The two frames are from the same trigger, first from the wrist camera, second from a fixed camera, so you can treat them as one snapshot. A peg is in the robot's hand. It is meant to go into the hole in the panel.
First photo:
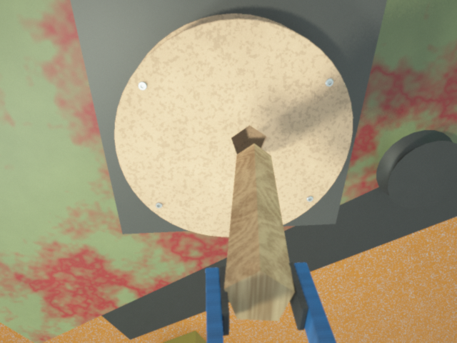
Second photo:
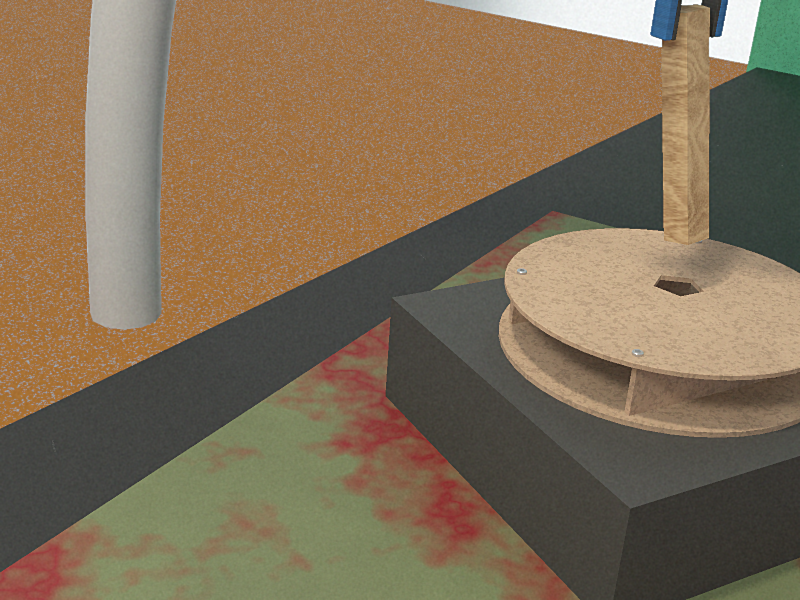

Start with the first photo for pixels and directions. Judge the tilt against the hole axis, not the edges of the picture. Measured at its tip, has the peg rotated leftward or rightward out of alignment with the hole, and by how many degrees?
Rightward, 5°
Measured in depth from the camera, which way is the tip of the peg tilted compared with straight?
Away from the camera
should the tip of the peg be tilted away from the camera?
no
